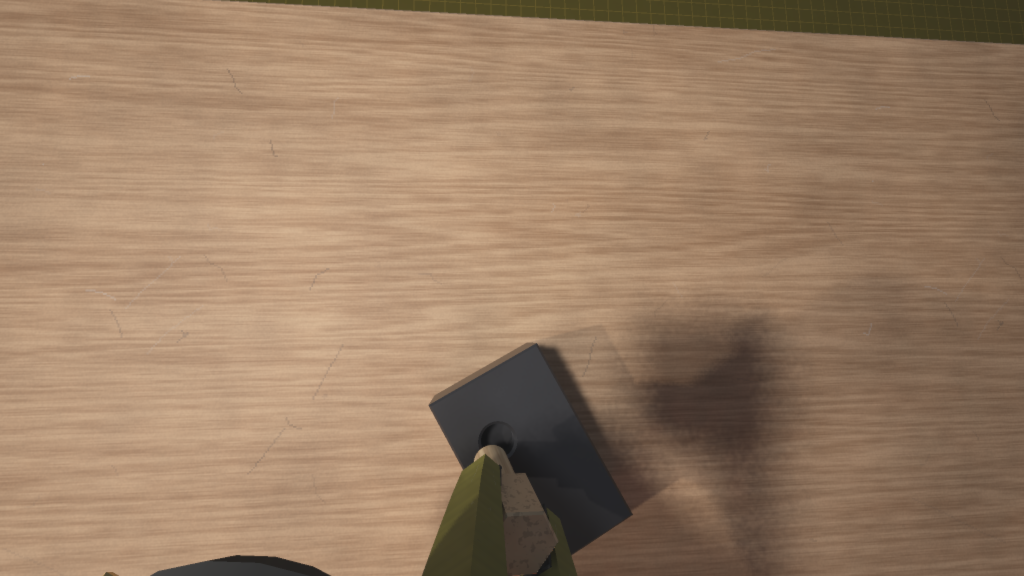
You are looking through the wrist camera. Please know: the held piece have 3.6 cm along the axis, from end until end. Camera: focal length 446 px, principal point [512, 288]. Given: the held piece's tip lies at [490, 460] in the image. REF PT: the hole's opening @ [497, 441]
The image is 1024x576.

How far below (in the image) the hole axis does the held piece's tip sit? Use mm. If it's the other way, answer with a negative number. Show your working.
Tip at [490, 460], hole at [497, 441]
Gap along the axis ≈ 1.5 mm
Pushed straight in, it lands at [490, 459]
Its miss has a component of 18.0 px toward the bottom of the picture
Scale that way ≈ 3.51 px/mm
Offset = 18.0 / 3.51 = 5.1 mm
Answer: 5.1
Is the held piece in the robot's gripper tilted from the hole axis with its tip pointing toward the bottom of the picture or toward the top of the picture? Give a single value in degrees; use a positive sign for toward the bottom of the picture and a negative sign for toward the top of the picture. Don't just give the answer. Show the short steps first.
Tip at [490, 460]
30 mm back along its center line: [515, 527]
If it were straight, that would be at [496, 495]
The difference has a component of 34.5 px toward the bottom of the picture
At about 4.67 px/mm, that's 34.5 / 4.67 = 7.4 mm
Its tail end leans asin(7.4 / 30) = 14° that way, so its tip points toward the top of the picture
Answer: -14
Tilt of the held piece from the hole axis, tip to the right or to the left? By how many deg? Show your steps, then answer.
Tip at [490, 460]
30 mm back along its center line: [515, 527]
If it were straight, that would be at [496, 495]
The difference has a component of 19.1 px to the right
At about 4.42 px/mm, that's 19.1 / 4.42 = 4.3 mm
Its tail end leans asin(4.3 / 30) = 8° that way, so its tip points to the left
Answer: 8° left
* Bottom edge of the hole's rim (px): [497, 458]
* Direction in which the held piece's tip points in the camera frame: [-0.23, -0.13, 0.96]
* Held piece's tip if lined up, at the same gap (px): [498, 442]
